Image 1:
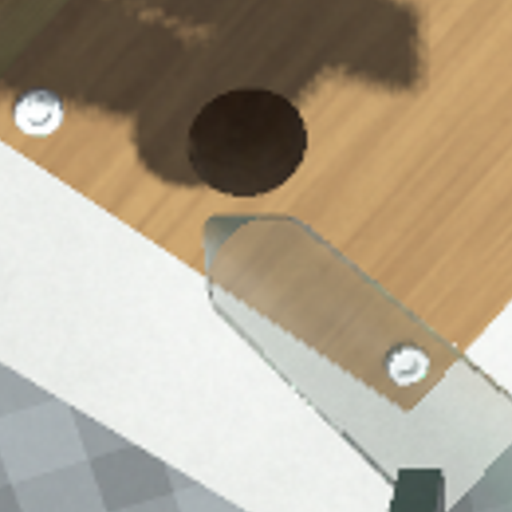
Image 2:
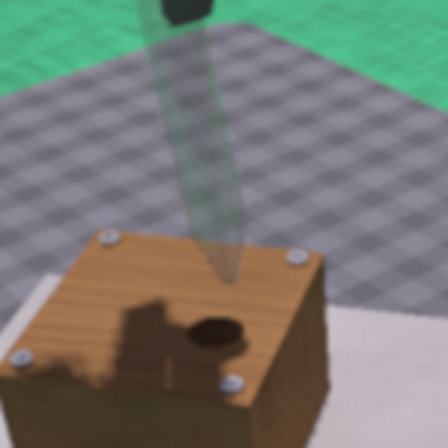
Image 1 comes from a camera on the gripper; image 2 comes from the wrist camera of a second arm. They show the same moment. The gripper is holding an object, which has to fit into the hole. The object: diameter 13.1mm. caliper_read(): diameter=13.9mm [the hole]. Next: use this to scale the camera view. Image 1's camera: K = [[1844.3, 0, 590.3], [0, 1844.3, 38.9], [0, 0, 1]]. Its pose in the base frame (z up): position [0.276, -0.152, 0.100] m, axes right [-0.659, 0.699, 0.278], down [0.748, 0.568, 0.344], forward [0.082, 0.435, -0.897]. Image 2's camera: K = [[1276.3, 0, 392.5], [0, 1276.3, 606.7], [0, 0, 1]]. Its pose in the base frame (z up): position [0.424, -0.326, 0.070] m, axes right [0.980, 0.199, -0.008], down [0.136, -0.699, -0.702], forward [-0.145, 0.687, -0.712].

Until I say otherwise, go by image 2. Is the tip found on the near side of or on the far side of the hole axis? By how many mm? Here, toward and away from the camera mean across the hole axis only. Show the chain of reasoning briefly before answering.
Image 2: tip at (230, 281), hole at (215, 331)
Image 1: tip at (216, 228), hole at (247, 142)
Let g be the gap along the axis, d the offset away from image 2's camera, and s the offset to the right in image 2
s ≈ 4.8 mm
In image 2 it looks 10.8 mm out along the axis: 0.84 g + 0.54 d = 10.8
In image 1 it looks -5.8 mm across the axis (right is positive): 0.84 d - 0.55 s = -5.8
Solving: g = 15.3 mm, d = -3.8 mm
Final answer: near side, 3.8 mm
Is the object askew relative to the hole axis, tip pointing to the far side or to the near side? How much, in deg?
near side, 19°
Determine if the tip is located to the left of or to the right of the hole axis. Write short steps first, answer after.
Tip at (230, 281), hole at (215, 331)
Gap along the axis ≈ 15.2 mm
Pushed straight in, it lands at (236, 338)
Its miss has a component of 20.2 px right
Scale that way ≈ 4.22 px/mm
Offset = 20.2 / 4.22 = 4.8 mm
Final answer: right
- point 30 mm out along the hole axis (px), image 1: (280, 258)
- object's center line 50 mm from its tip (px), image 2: (177, 47)
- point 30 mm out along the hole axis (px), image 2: (201, 216)
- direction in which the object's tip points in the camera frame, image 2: [0.16, 0.87, 0.46]
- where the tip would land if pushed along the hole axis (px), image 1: (203, 171)
